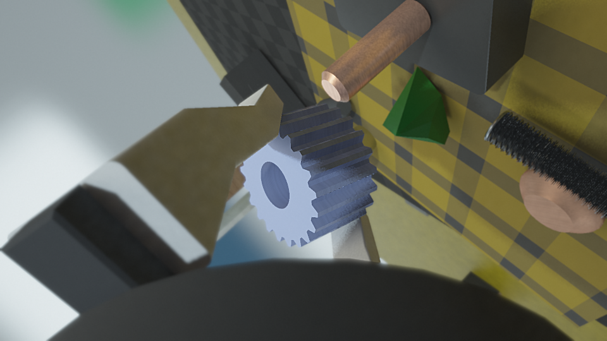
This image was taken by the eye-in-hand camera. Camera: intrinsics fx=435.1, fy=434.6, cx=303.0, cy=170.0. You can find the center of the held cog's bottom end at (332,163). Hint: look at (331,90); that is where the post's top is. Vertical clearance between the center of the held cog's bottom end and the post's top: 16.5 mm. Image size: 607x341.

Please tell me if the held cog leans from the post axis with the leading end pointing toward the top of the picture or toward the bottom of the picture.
down
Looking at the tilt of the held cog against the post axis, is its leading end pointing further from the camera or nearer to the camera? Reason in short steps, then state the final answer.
If it were straight, the held cog would be seen about 76° from end-on
It's seen about 53° from end-on
Its back end leans 76 - 53 = 23° nearer to the camera, so its leading end points further from the camera
Final answer: further
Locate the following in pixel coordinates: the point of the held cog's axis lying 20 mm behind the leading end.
(283,181)
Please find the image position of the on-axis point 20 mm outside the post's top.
(287,128)
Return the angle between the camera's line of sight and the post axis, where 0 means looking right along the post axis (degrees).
69°
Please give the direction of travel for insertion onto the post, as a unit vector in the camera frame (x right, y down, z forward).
[0.73, -0.66, 0.19]
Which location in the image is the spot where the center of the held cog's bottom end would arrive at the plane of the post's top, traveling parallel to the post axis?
(367,131)
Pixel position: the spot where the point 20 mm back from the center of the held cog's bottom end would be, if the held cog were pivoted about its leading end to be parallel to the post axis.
(288,204)
